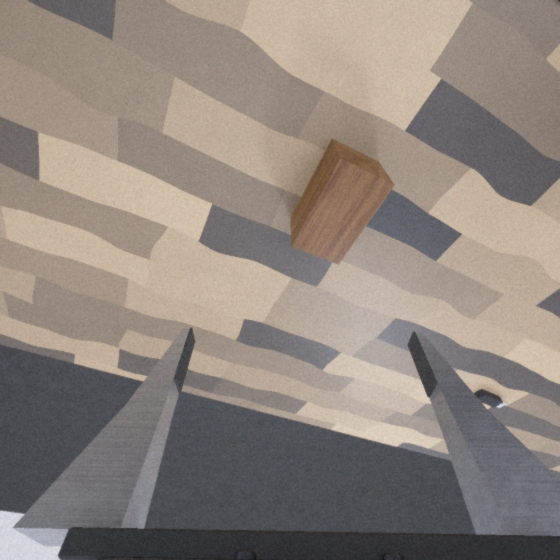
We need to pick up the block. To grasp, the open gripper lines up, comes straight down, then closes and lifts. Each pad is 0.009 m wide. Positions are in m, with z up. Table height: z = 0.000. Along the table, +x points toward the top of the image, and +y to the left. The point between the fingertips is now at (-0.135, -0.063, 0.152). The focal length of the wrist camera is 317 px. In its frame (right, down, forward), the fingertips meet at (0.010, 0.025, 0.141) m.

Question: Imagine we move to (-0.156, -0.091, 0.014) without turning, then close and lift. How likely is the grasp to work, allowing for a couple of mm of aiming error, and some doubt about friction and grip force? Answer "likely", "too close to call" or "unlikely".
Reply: likely

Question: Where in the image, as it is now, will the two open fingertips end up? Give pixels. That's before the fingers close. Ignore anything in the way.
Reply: (269, 225) and (385, 227)
